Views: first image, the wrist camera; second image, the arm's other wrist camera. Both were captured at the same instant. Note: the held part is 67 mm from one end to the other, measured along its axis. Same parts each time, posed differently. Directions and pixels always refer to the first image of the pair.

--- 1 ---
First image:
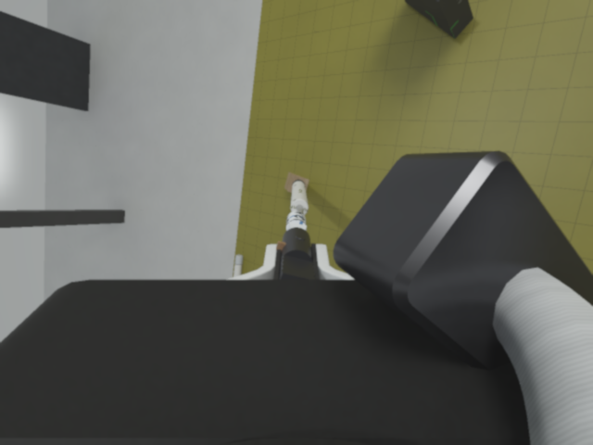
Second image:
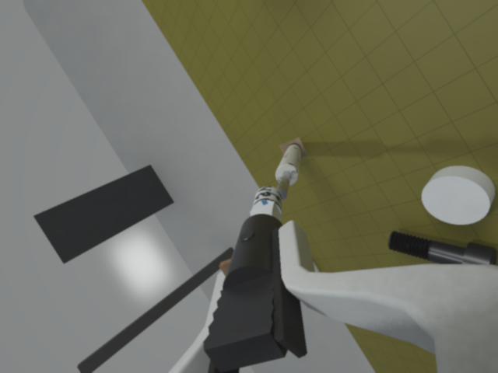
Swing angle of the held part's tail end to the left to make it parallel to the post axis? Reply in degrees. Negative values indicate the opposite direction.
0

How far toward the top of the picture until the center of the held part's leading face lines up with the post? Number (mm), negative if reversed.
-3.6

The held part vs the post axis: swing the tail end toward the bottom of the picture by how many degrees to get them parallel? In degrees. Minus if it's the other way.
-6
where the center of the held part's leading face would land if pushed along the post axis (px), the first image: (296, 215)

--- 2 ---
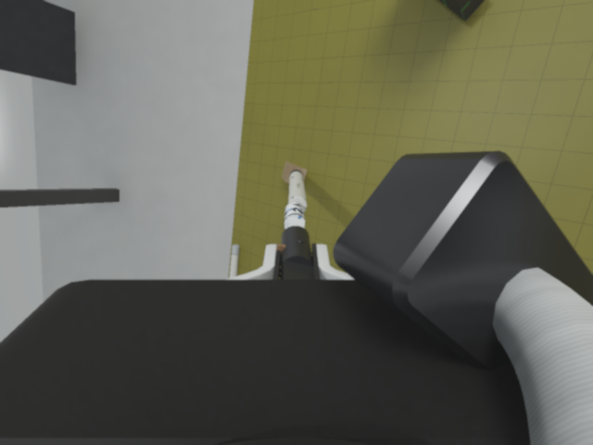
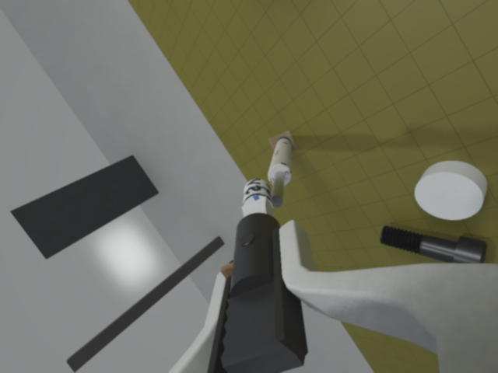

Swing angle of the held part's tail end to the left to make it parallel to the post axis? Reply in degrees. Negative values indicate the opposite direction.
1

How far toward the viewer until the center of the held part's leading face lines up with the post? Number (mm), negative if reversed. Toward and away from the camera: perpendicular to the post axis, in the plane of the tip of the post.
-8.6

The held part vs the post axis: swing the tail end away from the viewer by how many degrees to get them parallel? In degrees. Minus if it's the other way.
-10
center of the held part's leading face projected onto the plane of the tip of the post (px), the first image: (294, 210)
